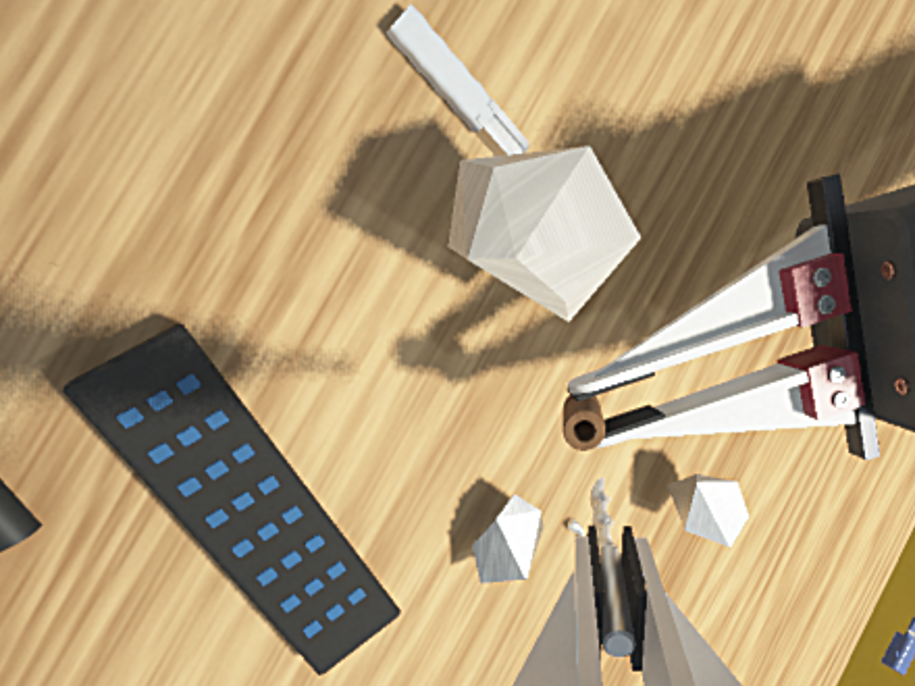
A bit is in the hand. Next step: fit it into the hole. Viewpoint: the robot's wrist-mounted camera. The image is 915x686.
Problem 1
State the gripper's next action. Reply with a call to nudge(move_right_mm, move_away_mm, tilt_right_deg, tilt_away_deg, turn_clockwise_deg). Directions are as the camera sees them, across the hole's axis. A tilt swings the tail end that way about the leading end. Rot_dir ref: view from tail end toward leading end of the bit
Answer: nudge(-2.0, -6.1, 0, 0, 0)
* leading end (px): (599, 486)
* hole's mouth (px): (584, 431)
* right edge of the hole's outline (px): (595, 429)
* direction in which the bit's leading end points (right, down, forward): [-0.02, -0.32, 0.95]
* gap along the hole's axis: 26 mm
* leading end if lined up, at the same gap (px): (587, 464)
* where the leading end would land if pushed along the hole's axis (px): (594, 451)
